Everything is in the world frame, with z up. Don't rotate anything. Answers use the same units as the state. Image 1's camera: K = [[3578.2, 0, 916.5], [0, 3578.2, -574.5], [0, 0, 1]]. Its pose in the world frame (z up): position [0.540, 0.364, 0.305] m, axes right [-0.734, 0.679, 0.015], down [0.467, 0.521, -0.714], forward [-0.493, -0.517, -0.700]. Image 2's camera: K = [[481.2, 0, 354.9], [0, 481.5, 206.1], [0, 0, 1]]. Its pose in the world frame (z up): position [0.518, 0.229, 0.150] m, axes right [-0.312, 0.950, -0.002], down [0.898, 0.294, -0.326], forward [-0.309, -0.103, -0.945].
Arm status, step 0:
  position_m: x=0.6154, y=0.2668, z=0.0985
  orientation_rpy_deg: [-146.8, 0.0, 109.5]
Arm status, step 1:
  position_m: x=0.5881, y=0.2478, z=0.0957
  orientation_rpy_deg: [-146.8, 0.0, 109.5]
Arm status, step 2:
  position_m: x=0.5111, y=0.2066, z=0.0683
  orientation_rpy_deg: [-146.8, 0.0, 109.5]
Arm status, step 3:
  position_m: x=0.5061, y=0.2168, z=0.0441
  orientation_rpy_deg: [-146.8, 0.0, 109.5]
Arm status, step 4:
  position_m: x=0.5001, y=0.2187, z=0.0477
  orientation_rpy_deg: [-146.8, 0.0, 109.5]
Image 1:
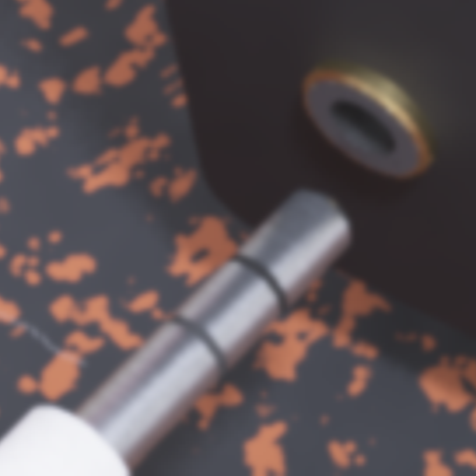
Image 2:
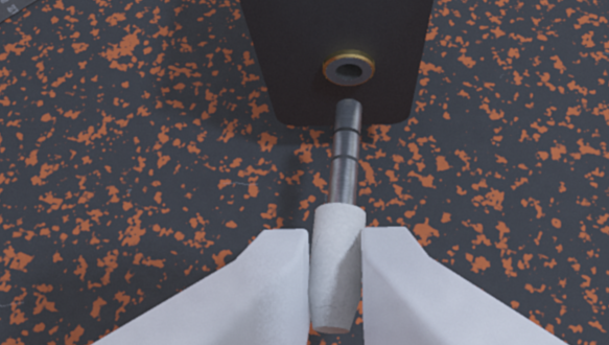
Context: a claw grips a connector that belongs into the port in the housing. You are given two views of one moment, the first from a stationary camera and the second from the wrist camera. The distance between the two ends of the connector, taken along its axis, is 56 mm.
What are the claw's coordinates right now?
x=0.5001, y=0.2187, z=0.0477

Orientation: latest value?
[-146.8, 0.0, 109.5]
